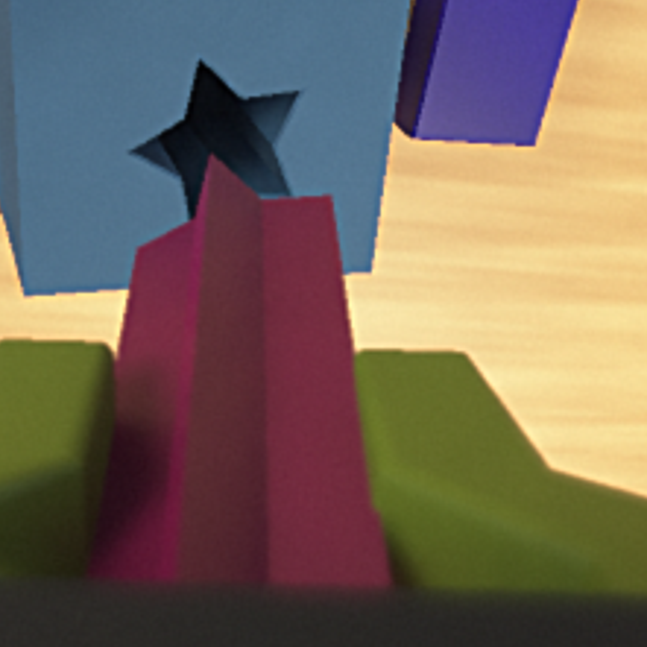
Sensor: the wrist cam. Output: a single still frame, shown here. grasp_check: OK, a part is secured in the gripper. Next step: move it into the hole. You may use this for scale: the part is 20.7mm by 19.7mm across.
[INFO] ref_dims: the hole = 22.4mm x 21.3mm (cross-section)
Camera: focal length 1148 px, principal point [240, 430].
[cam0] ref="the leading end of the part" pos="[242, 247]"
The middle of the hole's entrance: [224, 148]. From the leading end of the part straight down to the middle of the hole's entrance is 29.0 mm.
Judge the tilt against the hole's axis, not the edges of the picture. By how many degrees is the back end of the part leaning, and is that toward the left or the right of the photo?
16°, toward the left.

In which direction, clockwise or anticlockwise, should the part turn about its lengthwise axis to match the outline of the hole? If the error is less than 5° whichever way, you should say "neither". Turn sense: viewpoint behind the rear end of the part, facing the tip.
neither

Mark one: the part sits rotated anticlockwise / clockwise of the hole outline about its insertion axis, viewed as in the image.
anticlockwise

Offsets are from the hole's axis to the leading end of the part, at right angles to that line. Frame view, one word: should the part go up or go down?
down

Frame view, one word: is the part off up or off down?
up
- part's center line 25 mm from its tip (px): [240, 370]
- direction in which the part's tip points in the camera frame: [0.01, -0.56, 0.83]
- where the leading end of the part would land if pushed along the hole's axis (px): [178, 147]
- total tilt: 16°
